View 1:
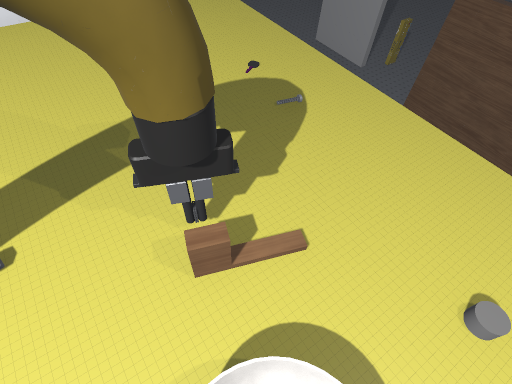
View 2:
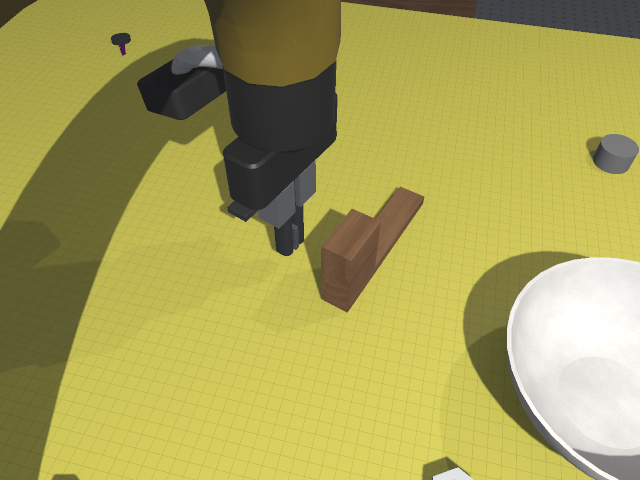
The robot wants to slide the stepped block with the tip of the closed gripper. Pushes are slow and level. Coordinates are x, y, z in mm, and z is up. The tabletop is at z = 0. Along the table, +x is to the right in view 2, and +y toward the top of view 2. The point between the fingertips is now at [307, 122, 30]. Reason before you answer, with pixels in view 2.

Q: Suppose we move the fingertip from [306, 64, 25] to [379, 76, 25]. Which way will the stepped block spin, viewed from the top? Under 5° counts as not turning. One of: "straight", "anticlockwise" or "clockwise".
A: Center of mass: [359, 252]
Path: [287, 303] to [375, 291]
Looking along the push, its line passes 40 mm right of the center of mass.
Pushing on the right turns it counterclockwise.
Answer: anticlockwise
